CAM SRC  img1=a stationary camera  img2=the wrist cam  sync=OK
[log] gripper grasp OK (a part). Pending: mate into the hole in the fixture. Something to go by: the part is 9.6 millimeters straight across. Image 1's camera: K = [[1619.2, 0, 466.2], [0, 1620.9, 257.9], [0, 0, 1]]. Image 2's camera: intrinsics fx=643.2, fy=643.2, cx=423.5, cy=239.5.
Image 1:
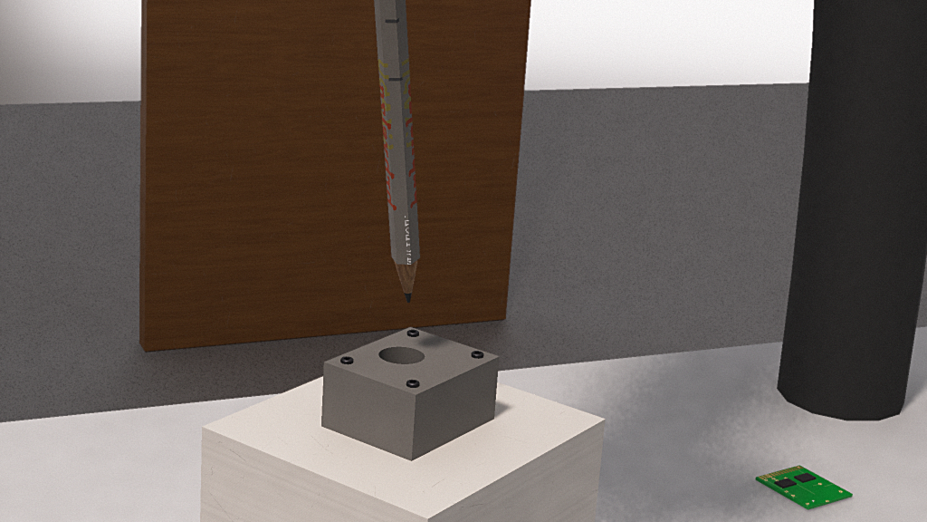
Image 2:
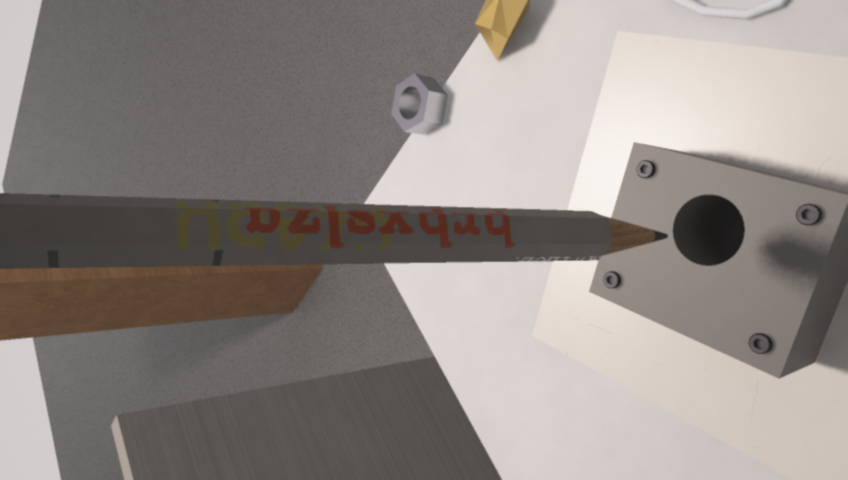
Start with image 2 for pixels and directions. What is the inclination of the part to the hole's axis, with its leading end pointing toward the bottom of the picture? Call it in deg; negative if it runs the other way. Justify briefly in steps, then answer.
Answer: Leading end at (666, 236)
50 mm back along its center line: (447, 234)
If it were straight, that would be at (507, 237)
The difference has a component of 2.5 px toward the top of the picture
At about 6.35 px/mm, that's 2.5 / 6.35 = 0.4 mm
Its rear end leans asin(0.4 / 50) = 0° that way
Answer: 0
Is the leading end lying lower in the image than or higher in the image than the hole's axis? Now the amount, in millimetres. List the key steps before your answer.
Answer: Leading end at (666, 236), hole at (707, 230)
Gap along the axis ≈ 19.7 mm
Pushed straight in, it lands at (707, 235)
Its miss has a component of 5.7 px toward the bottom of the picture
Scale that way ≈ 4.49 px/mm
Offset = 5.7 / 4.49 = 1.3 mm
Answer: 1.3 mm lower
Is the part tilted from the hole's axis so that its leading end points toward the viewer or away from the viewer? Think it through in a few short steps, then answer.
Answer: Leading end at (666, 236)
50 mm back along its center line: (447, 234)
If it were straight, that would be at (507, 237)
The difference has a component of 68.9 px away from the viewer
At about 4.72 px/mm, that's 68.9 / 4.72 = 14.6 mm
Its rear end leans asin(14.6 / 50) = 17° that way, so its leading end points toward the viewer
Answer: toward
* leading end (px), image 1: (408, 302)
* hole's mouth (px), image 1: (401, 355)
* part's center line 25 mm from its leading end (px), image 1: (404, 240)
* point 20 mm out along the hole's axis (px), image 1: (405, 300)
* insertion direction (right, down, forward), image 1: [-0.07, 0.95, 0.31]
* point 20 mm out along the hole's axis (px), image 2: (664, 229)
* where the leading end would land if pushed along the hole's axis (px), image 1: (405, 355)
